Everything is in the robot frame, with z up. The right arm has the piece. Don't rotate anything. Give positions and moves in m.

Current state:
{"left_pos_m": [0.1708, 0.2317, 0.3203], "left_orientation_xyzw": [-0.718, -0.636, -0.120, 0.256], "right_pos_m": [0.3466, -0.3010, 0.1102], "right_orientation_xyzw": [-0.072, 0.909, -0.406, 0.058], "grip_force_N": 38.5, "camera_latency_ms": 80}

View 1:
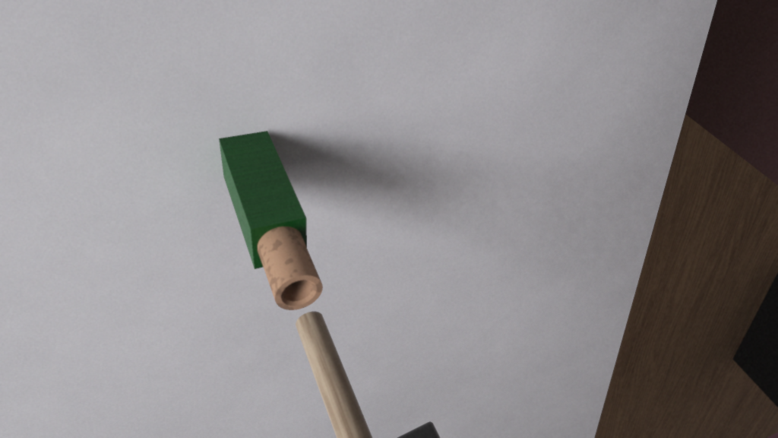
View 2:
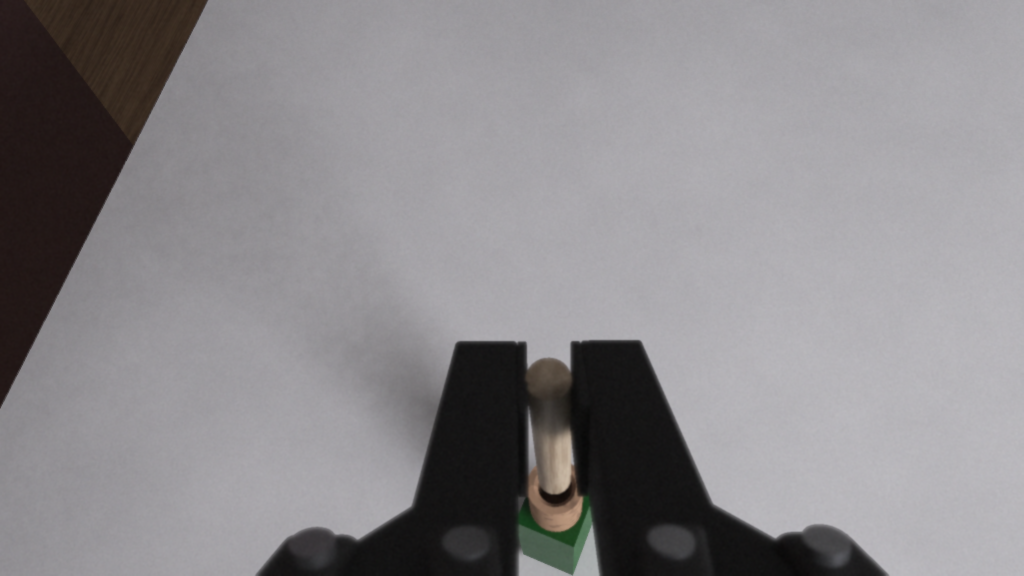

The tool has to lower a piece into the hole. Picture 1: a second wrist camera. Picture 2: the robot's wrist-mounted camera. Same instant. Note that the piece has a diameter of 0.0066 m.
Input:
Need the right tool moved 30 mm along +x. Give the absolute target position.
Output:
[0.3766, -0.3010, 0.1102]
